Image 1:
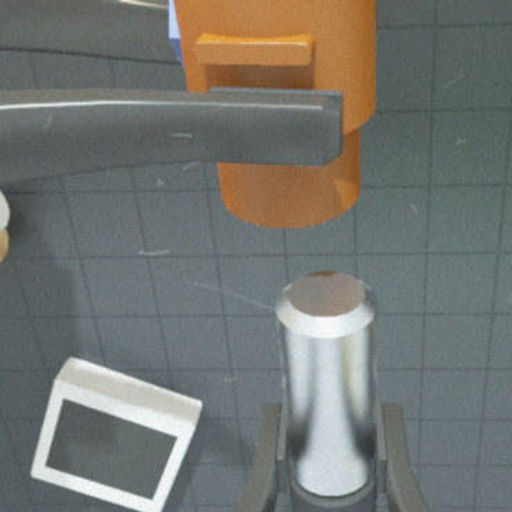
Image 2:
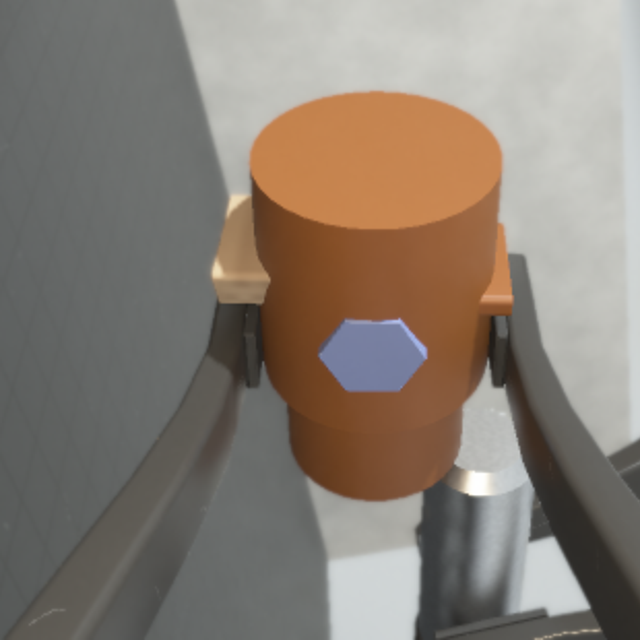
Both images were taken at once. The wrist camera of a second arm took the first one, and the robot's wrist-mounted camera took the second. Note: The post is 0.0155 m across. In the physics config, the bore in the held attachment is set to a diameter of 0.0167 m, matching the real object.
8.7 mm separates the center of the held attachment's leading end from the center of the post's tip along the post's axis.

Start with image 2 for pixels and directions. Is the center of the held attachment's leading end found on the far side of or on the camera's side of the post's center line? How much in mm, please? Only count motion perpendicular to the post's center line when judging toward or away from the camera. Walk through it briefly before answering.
Image 2: leading end at (375, 433), post at (481, 439)
Image 1: leading end at (291, 192), post at (326, 293)
Let g be the gap along the axis, d the offset away from image 2's camera, and s the offset to the right in image 2
s ≈ -13.8 mm
In image 2 it looks -0.5 mm out along the axis: 0.69 g + 0.73 d + 0.05 s = -0.5
In image 1 it looks -4.8 mm across the axis (right is positive): 0.98 d - 0.22 s = -4.8
Solving: g = 8.7 mm, d = -8.0 mm
Answer: Camera's side, 8.0 mm

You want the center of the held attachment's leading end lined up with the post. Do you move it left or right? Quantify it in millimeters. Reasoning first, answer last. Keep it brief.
Leading end at (375, 433), post at (481, 439)
Gap along the axis ≈ 8.7 mm
Pushed straight on, it lands at (375, 480)
Its miss has a component of 104.3 px left
Scale that way ≈ 7.56 px/mm
Offset = 104.3 / 7.56 = 13.8 mm
Answer: Right, 13.8 mm

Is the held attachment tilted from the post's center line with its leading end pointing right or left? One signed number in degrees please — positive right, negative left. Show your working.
Leading end at (375, 433)
30 mm back along its center line: (376, 242)
If it were straight, that would be at (375, 240)
The difference has a component of 0.5 px right
At about 9.02 px/mm, that's 0.5 / 9.02 = 0.1 mm
Its rear end leans asin(0.1 / 30) = 0° that way
Answer: 0

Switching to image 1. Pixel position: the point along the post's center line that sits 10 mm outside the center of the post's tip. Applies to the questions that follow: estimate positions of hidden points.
(324, 237)

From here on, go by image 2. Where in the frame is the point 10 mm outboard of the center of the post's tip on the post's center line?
(485, 385)

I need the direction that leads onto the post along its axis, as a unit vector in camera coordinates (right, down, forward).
[-0.01, 0.85, 0.52]

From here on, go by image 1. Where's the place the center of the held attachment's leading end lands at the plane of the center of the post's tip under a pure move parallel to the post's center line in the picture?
(295, 238)

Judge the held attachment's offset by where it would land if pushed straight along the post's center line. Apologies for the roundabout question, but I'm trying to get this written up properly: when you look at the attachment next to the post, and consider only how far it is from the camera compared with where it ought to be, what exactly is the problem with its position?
It's too far from the camera

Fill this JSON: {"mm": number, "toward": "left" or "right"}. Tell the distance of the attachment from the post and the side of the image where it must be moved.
{"mm": 4.4, "toward": "right"}

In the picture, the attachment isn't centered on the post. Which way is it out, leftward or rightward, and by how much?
Leftward, 4.4 mm
